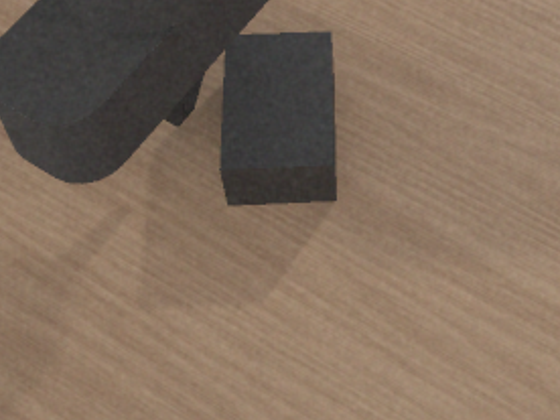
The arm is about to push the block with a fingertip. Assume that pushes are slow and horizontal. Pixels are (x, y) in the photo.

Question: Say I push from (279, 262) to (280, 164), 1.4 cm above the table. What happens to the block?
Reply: It slides along with almost no turn.

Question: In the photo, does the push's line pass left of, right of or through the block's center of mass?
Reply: Through it

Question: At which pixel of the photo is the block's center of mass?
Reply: (280, 117)

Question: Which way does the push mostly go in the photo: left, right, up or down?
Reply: up
